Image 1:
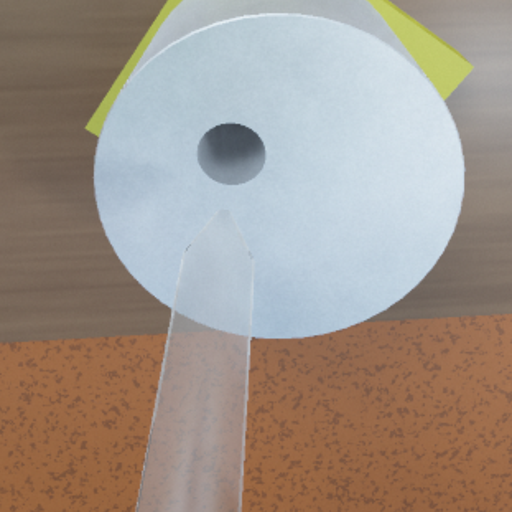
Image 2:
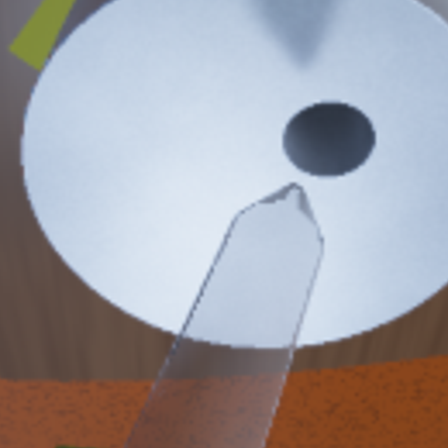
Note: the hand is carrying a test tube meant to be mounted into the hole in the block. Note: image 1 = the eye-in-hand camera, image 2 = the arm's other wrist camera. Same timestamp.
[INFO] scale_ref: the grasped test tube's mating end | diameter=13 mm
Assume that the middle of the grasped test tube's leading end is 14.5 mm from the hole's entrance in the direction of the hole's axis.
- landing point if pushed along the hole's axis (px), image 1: (227, 178)
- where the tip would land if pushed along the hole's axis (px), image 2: (293, 134)
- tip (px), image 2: (294, 192)
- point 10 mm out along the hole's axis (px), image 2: (331, 179)
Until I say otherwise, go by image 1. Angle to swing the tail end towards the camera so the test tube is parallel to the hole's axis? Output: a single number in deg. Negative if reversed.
13
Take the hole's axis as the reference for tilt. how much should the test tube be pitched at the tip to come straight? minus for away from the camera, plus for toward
-13°
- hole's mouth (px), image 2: (328, 140)
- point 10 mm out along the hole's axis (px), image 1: (228, 178)
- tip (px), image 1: (223, 215)
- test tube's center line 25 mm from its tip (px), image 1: (210, 329)
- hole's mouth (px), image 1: (231, 154)
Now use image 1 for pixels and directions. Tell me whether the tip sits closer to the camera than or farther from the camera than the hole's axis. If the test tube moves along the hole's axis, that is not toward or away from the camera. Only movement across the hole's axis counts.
farther
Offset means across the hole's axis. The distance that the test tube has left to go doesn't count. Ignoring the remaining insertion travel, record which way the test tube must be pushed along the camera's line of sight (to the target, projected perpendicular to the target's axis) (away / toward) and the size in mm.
Toward, 5.7 mm
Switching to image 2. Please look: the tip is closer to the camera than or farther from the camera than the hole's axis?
closer
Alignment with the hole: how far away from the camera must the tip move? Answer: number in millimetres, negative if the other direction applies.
1.5
